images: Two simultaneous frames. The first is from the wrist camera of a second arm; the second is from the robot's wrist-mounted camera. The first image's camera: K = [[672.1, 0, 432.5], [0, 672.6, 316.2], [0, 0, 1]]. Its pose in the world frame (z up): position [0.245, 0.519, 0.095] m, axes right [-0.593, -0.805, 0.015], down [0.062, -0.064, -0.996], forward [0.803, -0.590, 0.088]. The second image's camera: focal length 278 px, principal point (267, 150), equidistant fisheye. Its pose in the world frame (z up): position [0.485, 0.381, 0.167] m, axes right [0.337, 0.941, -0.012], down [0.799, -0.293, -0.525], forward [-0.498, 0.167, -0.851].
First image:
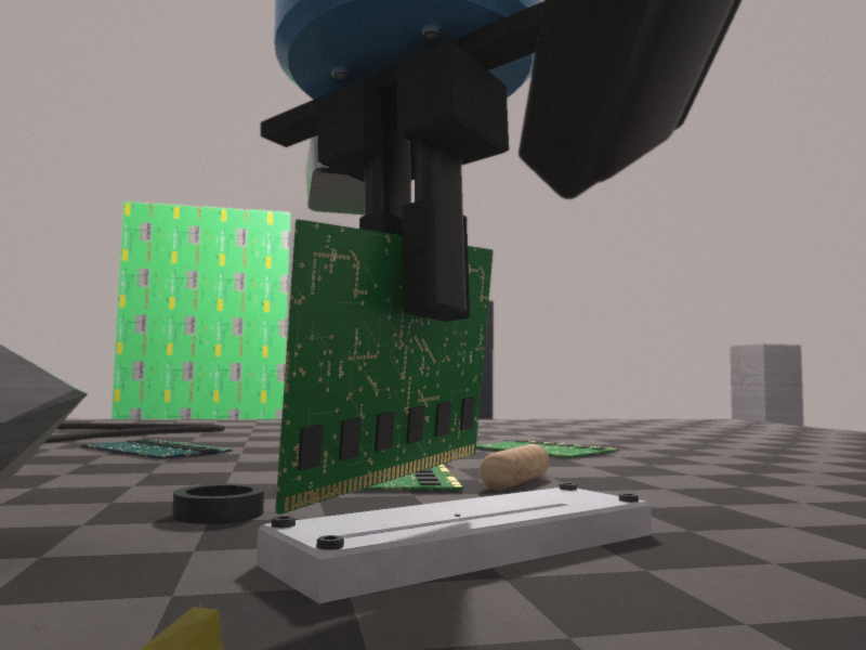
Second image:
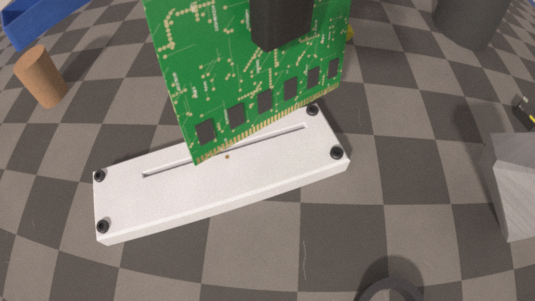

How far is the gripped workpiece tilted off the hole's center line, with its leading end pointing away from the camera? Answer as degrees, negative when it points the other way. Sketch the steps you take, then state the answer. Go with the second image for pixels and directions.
Leading end at (276, 119)
30 mm back along its center line: (275, 64)
If it were straight, that would be at (277, 71)
The difference has a component of 8.3 px further from the camera
At about 1.71 px/mm, that's 8.3 / 1.71 = 4.9 mm
Its tail end leans asin(4.9 / 30) = 9° that way, so its leading end points nearer to the camera
Final answer: -9
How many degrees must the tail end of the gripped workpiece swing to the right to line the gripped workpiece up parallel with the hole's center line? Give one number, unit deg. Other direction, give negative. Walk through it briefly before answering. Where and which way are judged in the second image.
Leading end at (276, 119)
30 mm back along its center line: (275, 64)
If it were straight, that would be at (277, 71)
The difference has a component of 0.1 px to the left
At about 2.57 px/mm, that's 0.1 / 2.57 = 0.0 mm
Its tail end leans asin(0.0 / 30) = 0° that way
Final answer: 0
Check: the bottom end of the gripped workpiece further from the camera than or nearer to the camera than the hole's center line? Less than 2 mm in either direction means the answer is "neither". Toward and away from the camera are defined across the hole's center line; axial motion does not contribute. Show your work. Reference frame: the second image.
The second image: leading end at (276, 119), hole at (224, 149)
The first image: leading end at (393, 478), hole at (467, 518)
Let g be the gap along the axis, d the offset away from the second image's camera, and s the offset to the right in the second image
s ≈ 26.2 mm
In the second image it looks 7.1 mm out along the axis: 0.55 g + 0.82 d - 0.14 s = 7.1
In the first image it looks 10.5 mm out along the axis: 0.98 g - 0.18 d - 0.09 s = 10.5
Solving: g = 13.8 mm, d = 3.9 mm
Final answer: further
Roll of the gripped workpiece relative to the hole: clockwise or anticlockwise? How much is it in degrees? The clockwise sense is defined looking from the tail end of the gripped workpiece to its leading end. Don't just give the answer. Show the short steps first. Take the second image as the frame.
Across its leading end, its midline runs from (198, 163) to (335, 87)
Matched to the hole, that would run from (189, 143) to (350, 100)
So it's rolled about 18° anticlockwise
Final answer: anticlockwise, 18 deg
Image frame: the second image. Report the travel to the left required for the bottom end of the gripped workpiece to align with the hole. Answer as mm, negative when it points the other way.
26.2
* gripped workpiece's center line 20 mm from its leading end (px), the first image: (398, 410)
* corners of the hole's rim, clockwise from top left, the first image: (344, 535), (559, 504), (564, 505), (348, 537)
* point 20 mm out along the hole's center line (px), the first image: (467, 452)
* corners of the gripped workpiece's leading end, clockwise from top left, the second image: (197, 161), (334, 86), (336, 88), (199, 164)
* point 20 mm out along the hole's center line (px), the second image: (218, 125)
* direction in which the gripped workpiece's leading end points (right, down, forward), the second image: [0.03, 0.65, 0.76]
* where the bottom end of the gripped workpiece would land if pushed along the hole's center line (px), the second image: (275, 136)
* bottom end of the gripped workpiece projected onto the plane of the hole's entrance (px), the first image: (392, 528)
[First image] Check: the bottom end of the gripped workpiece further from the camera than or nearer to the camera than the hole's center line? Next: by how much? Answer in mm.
nearer, 14.4 mm
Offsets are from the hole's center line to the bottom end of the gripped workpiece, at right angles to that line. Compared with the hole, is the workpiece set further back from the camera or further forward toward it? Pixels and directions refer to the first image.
Further forward
